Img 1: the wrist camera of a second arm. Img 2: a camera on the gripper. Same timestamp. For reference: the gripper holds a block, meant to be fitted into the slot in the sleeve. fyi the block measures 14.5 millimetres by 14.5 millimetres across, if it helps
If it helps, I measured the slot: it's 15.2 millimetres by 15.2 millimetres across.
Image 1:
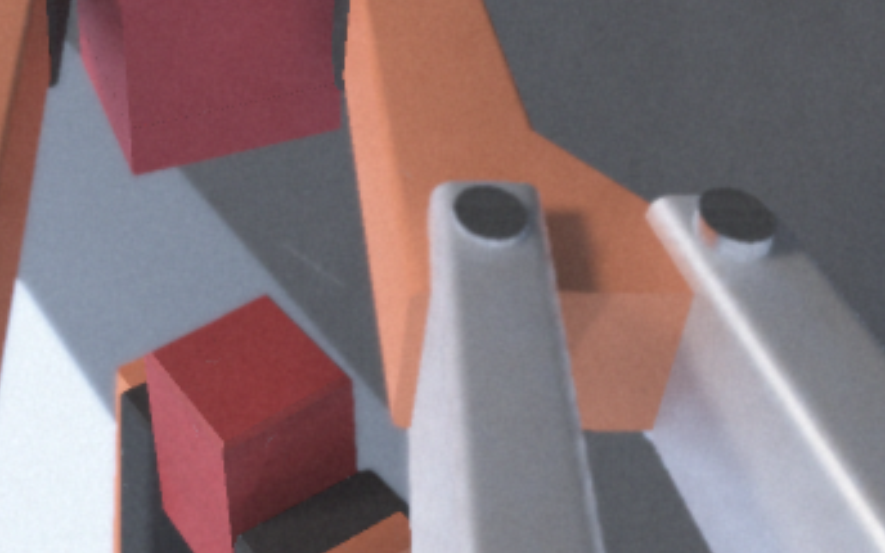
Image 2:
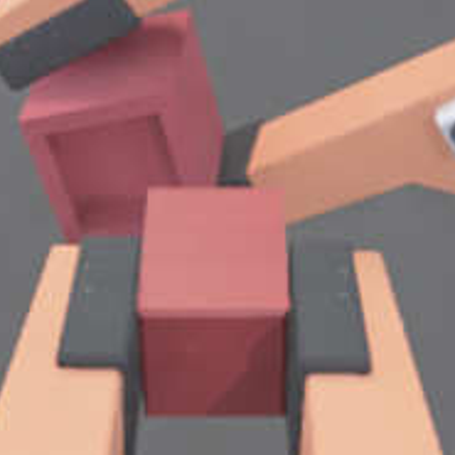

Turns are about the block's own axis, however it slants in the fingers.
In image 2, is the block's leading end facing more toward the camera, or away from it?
away

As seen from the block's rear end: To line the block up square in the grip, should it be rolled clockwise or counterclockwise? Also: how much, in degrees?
1.9° clockwise

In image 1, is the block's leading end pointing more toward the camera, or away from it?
toward

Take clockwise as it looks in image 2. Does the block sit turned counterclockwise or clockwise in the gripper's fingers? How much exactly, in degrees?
1.9° counterclockwise
